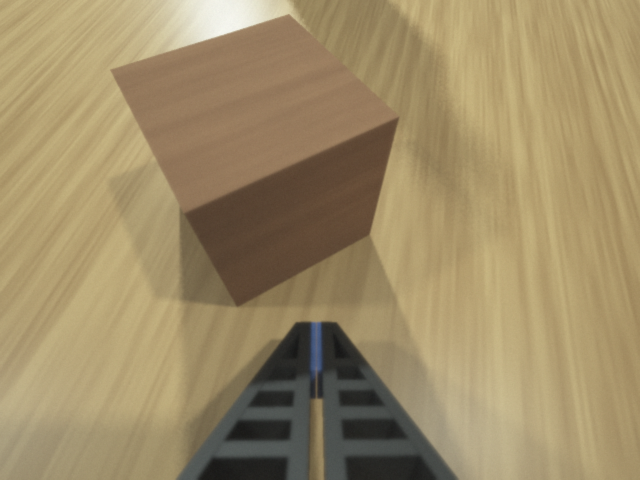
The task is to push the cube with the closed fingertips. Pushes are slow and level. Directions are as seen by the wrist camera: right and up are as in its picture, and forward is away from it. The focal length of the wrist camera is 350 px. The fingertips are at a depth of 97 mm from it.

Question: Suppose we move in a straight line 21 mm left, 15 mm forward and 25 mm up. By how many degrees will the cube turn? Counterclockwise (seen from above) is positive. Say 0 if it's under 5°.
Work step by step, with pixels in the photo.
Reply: The push goes from (316, 334) to (249, 243).
In the photo, it goes mostly up.
The center of mass is at (262, 166). Projected to the push's height, it's at (266, 186).
The push's line passes left of the center of mass.
Pushing up, left of the center of mass, turns it clockwise.
Answer: -14

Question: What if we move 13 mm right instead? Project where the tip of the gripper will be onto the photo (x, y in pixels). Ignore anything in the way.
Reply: (363, 334)

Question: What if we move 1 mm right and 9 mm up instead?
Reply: (319, 303)

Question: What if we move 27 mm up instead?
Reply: (316, 236)

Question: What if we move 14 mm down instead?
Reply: (316, 384)
